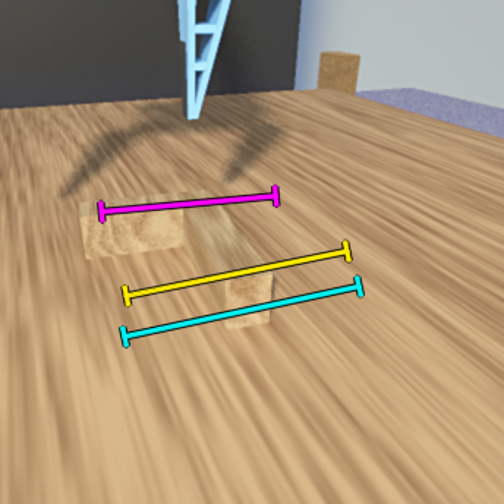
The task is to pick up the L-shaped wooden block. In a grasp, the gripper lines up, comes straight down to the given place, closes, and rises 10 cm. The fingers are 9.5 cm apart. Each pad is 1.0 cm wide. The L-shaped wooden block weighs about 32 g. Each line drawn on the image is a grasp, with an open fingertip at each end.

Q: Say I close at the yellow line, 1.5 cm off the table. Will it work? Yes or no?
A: Yes
